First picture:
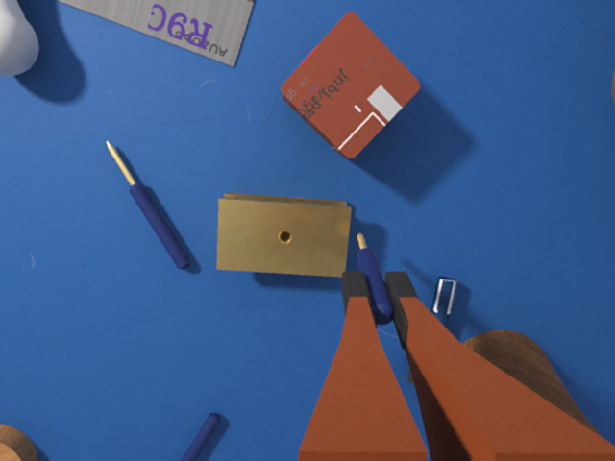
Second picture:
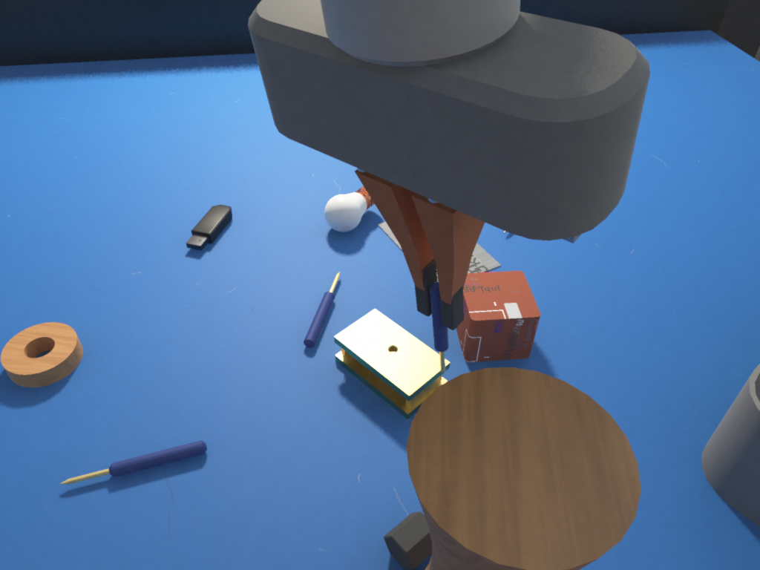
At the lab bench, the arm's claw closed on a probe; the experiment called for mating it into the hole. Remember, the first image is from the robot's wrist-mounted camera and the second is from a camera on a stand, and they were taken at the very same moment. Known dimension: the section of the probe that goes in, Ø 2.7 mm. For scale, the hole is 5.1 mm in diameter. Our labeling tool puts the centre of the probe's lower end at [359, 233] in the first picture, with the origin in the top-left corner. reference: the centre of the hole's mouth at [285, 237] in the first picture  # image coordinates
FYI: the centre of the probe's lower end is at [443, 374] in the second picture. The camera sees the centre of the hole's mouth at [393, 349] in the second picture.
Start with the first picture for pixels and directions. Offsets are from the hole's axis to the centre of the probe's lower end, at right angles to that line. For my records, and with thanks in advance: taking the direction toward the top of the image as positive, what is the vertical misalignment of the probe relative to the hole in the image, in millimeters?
+2 mm
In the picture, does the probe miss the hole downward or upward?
It misses upward in the picture.
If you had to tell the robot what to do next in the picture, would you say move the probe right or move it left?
I'd say move it left.
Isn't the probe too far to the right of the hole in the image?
Yes
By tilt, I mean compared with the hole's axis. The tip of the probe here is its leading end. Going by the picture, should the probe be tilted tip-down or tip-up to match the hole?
tip-down
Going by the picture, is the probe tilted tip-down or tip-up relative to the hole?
tip-up
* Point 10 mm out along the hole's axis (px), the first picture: [284, 242]
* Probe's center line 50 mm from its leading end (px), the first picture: [374, 284]
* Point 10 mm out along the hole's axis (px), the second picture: [393, 337]
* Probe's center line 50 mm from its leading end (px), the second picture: [439, 315]
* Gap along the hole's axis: 3 mm
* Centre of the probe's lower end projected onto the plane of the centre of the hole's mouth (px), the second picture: [442, 377]
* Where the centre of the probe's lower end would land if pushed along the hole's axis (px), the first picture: [358, 232]
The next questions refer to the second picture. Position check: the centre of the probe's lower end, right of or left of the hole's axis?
Right
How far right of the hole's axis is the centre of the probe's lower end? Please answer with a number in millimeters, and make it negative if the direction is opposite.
29
